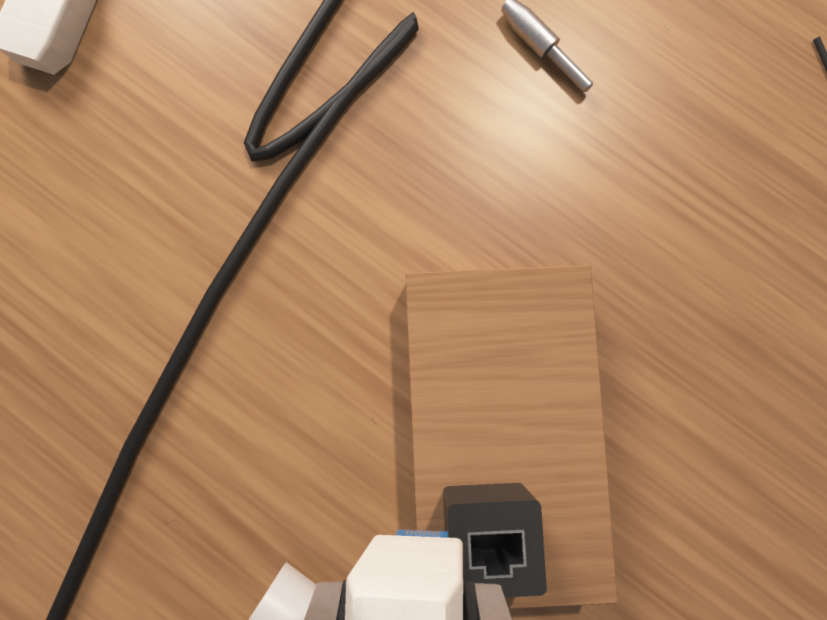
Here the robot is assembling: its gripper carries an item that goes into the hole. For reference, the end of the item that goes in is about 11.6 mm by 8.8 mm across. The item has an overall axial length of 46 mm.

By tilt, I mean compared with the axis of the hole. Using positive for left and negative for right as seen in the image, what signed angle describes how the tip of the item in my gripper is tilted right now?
-5°

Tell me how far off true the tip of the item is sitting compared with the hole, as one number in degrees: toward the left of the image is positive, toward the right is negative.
-5°

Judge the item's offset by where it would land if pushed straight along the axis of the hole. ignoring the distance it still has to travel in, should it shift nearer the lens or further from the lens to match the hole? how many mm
further from the lens, 5.7 mm

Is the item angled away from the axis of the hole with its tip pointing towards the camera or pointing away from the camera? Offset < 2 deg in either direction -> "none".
away

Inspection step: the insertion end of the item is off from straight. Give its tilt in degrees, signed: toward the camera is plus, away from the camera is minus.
-6°

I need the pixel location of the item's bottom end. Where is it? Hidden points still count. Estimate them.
x=423, y=545

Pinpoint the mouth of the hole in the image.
x=496, y=549

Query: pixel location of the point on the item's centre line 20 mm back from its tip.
x=414, y=573

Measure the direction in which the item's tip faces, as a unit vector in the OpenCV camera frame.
[0.10, 0.18, 0.98]

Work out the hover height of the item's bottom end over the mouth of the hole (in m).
0.0010 m

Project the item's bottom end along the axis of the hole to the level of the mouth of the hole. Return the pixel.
x=422, y=544
